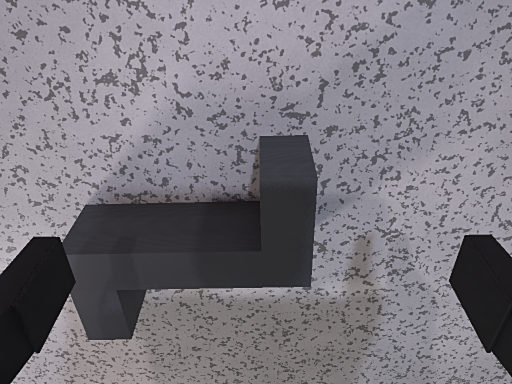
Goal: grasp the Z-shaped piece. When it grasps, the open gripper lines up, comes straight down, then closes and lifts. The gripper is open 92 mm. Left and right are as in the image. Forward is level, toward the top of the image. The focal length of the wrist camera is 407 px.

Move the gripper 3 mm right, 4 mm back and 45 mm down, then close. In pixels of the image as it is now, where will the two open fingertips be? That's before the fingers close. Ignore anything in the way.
(133, 176) and (408, 175)

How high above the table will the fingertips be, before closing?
19 mm

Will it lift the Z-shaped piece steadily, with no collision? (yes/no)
yes

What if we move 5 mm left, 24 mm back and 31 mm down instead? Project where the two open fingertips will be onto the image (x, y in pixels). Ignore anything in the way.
(109, 249) and (384, 248)

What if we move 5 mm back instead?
(73, 275) and (450, 274)
